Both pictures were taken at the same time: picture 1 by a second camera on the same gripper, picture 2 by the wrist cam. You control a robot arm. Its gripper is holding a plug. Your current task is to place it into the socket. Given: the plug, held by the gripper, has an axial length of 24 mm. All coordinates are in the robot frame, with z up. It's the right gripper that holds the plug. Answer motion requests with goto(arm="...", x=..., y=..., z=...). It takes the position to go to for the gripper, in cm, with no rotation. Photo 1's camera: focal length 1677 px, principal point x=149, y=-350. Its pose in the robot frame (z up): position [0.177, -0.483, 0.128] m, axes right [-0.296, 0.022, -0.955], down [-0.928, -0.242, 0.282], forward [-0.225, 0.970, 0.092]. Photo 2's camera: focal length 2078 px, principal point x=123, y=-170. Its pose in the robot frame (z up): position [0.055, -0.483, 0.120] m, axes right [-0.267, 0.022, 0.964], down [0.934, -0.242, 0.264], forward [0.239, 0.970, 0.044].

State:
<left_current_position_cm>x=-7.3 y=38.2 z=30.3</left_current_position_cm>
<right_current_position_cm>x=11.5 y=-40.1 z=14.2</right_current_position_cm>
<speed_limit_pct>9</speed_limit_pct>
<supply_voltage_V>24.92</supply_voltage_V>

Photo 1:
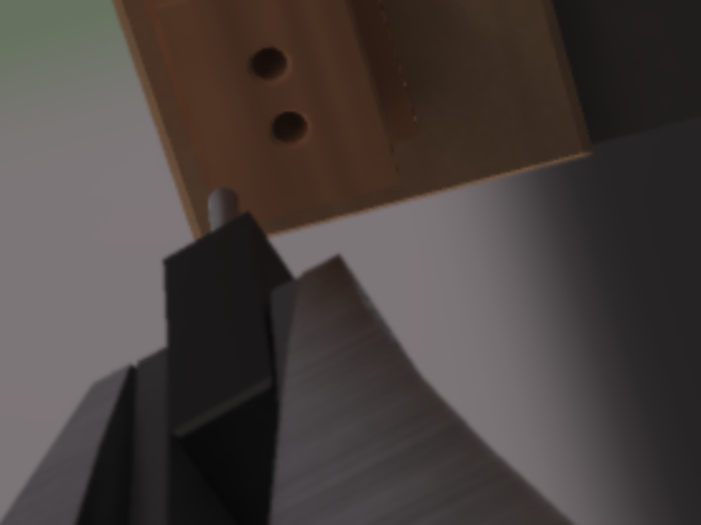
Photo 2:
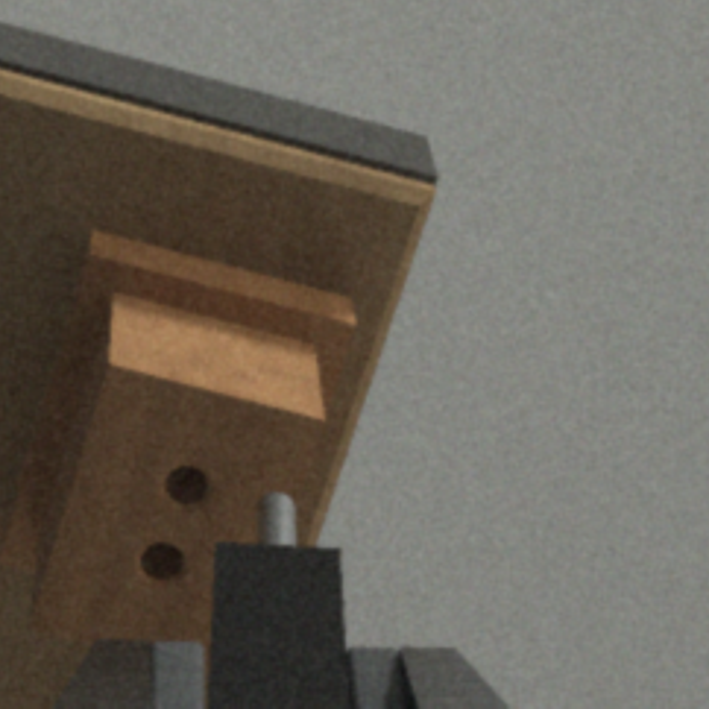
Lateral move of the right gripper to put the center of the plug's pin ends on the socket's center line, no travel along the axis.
goto(arm="right", x=12.0, y=-40.1, z=13.8)
